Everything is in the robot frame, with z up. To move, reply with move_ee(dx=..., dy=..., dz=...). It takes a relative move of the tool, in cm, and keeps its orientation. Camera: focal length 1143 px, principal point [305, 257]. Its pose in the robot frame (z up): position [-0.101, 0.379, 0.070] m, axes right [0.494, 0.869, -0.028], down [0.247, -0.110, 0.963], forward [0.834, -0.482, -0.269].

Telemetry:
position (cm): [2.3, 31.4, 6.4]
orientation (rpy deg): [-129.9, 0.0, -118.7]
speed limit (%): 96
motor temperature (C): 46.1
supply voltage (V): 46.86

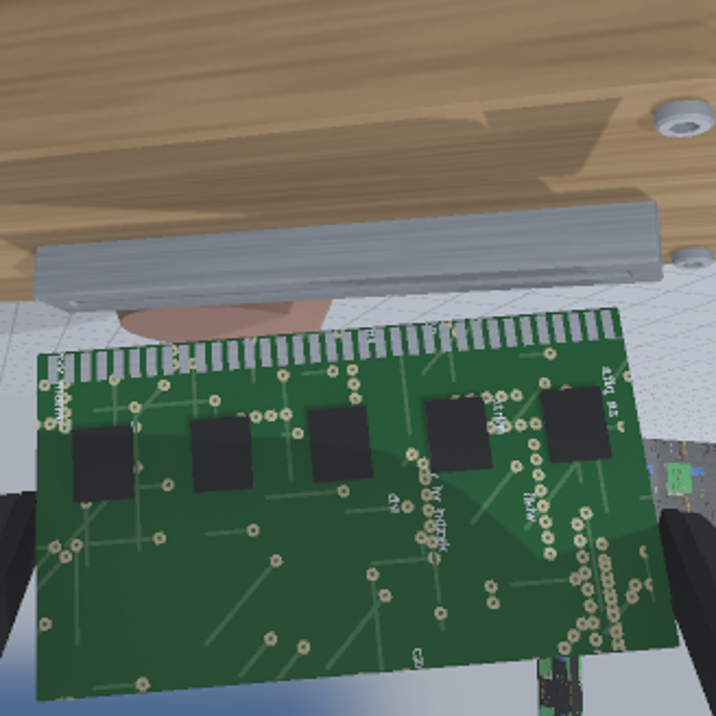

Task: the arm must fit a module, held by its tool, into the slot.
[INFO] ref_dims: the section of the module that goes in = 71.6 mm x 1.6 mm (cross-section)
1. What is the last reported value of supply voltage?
46.86 V
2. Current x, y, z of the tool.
[2.3, 31.4, 6.4]
